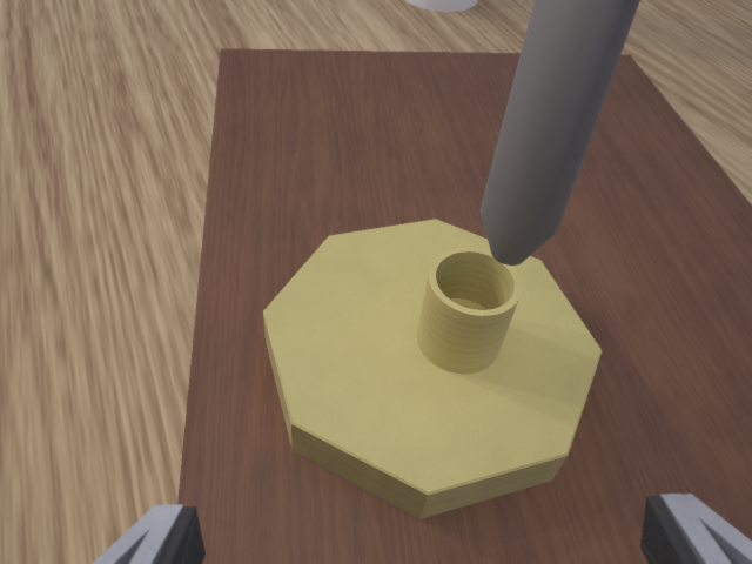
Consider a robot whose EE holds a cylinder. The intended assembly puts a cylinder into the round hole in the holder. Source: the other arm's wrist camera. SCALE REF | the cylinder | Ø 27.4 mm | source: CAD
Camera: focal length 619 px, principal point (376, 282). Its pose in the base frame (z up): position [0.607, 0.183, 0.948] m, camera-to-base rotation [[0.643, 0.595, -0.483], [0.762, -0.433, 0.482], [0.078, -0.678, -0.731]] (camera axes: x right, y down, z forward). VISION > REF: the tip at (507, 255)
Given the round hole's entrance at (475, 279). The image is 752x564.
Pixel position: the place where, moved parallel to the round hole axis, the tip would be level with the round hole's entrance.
(499, 279)
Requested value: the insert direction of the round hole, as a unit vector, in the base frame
[0.00, 0.00, -1.00]
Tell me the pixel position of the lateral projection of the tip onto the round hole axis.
(482, 256)
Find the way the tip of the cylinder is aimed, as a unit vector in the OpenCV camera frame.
[-0.12, 0.78, 0.61]
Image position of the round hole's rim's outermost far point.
(483, 253)
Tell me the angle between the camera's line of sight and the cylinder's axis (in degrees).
57.5
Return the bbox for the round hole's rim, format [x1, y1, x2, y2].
[436, 251, 514, 310]
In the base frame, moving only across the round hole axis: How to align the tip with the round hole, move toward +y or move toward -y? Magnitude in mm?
7.7 mm -y
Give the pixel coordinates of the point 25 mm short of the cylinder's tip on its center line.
(525, 195)
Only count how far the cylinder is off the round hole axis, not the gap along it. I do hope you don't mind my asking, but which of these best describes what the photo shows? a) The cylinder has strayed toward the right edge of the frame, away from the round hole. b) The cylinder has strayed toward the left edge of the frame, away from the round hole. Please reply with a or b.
a
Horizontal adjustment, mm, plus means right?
-8.6 mm
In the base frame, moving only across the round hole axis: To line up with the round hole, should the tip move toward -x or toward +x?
-x
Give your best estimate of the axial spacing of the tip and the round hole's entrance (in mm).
12.5
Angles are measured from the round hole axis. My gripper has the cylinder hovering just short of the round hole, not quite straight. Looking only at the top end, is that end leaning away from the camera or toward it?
Away from the camera.
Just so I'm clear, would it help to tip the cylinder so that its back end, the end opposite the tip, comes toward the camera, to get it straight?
Yes
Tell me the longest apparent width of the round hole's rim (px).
80
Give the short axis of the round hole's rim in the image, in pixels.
56
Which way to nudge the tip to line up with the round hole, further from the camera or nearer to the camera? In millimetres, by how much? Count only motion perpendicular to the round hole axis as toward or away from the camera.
3.8 mm nearer
